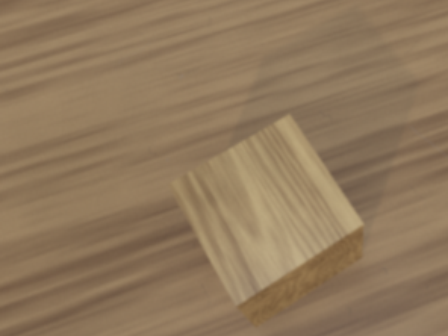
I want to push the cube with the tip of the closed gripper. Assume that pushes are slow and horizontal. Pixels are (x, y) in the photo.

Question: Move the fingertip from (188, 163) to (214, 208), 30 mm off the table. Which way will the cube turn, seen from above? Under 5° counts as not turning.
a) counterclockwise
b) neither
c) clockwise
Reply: a
